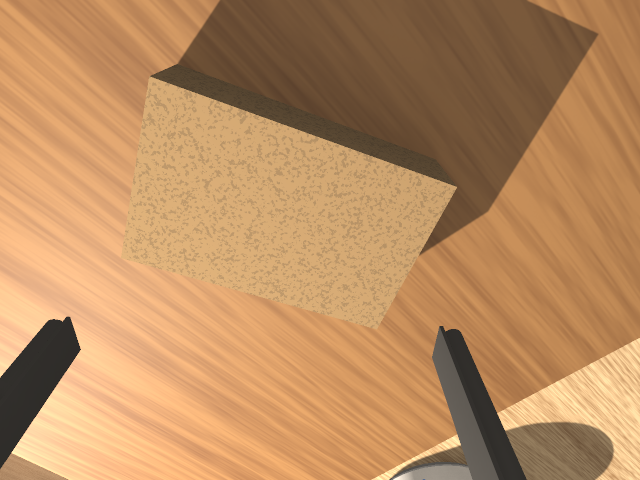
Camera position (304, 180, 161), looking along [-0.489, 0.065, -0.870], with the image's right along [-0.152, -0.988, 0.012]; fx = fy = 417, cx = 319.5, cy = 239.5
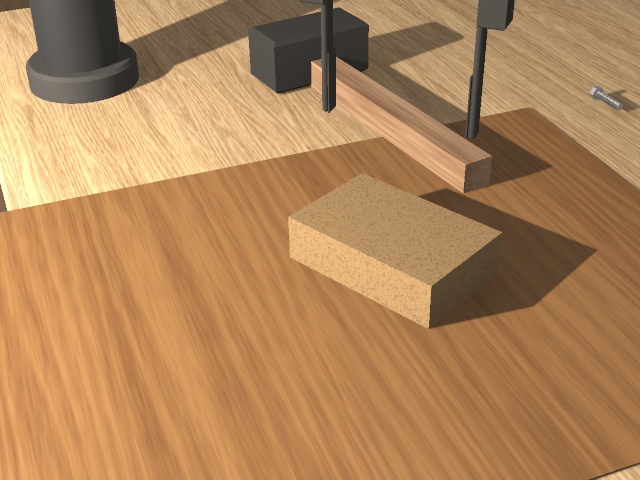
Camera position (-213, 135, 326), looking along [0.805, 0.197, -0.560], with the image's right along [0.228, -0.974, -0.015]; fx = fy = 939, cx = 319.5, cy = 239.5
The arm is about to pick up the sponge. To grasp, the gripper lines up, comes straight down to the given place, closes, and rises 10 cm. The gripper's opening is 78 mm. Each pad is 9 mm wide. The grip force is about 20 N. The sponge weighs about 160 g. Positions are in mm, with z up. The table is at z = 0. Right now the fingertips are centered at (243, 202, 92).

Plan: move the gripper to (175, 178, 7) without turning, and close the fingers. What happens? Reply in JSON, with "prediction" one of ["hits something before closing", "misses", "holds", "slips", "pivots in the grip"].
{"prediction": "misses"}

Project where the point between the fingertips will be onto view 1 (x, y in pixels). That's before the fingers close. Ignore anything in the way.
(360, 312)
